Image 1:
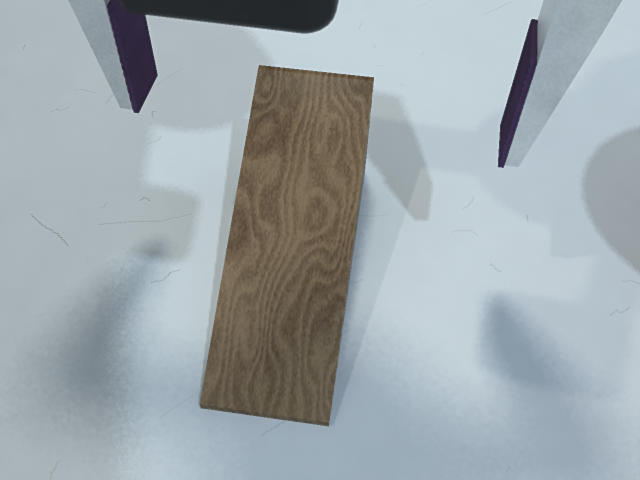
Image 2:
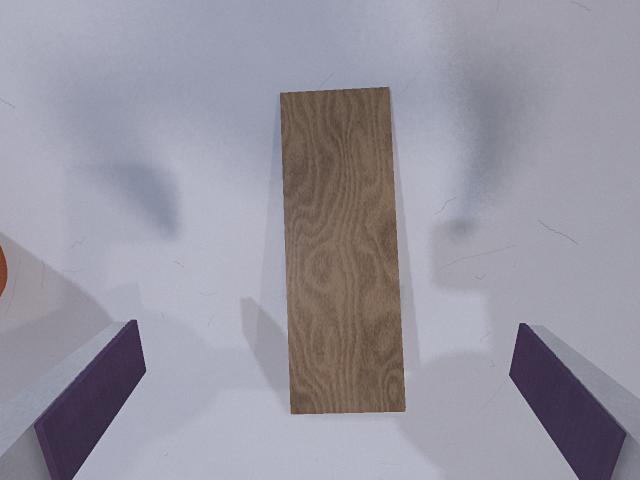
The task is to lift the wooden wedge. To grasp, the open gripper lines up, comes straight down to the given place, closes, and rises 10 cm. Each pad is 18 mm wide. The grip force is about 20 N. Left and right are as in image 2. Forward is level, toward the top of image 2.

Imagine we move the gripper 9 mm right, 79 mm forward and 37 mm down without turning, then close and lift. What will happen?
The fingers miss it, and close on air.

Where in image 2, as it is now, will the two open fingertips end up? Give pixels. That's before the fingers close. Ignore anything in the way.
[186, 57] and [532, 56]

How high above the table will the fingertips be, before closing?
21 mm
